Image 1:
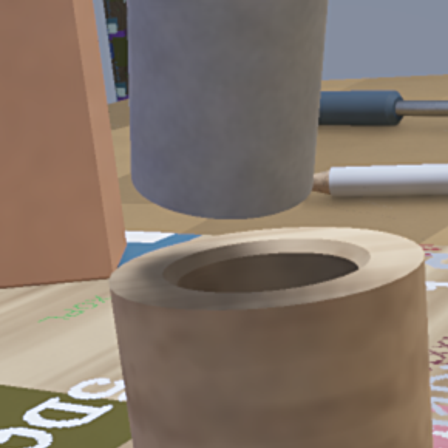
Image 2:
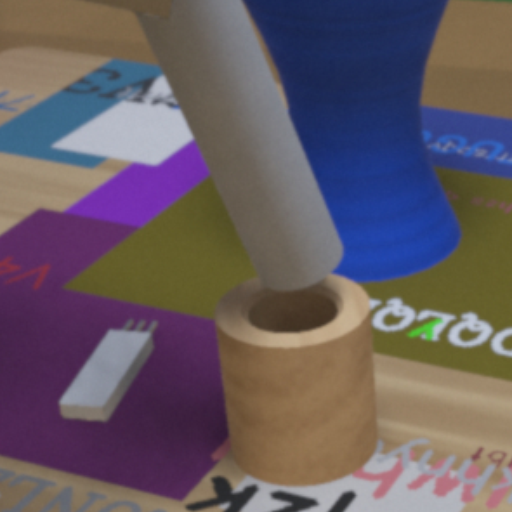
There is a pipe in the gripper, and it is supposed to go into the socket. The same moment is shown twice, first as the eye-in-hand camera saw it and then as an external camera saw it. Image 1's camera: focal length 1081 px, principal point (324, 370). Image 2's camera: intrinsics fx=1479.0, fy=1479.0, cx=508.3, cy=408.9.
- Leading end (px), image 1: (222, 177)
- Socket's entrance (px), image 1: (266, 263)
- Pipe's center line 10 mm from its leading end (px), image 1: (226, 60)
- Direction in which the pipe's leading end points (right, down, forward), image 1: [-0.08, 0.82, 0.57]
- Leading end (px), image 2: (300, 261)
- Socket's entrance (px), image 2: (292, 307)
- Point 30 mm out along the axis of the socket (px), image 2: (277, 145)
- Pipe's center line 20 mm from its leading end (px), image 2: (259, 167)
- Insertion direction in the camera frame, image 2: [0.00, 0.83, 0.56]
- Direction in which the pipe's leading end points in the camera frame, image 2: [0.24, 0.69, 0.68]
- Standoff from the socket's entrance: 7.2 mm
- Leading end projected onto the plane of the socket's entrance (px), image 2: (303, 297)
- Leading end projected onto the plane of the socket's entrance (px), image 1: (231, 260)
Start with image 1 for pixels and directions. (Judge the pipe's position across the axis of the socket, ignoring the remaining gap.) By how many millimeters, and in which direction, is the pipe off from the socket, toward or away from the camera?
2.2 mm away from the camera
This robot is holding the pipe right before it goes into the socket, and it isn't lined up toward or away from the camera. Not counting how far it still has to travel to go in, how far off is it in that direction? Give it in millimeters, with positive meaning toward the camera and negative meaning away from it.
-2.2 mm
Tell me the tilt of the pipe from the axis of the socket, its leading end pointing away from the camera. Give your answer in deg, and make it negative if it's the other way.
16
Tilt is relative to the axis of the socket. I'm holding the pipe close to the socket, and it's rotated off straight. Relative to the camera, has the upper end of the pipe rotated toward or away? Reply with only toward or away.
toward
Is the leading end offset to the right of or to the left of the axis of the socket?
Left
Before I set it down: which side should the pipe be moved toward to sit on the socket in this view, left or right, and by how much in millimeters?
Right, 2.9 millimeters
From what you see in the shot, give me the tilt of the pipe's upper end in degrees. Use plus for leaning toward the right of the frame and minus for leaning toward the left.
7°
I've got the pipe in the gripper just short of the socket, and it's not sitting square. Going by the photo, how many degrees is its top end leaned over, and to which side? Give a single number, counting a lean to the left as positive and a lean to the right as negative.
-7°
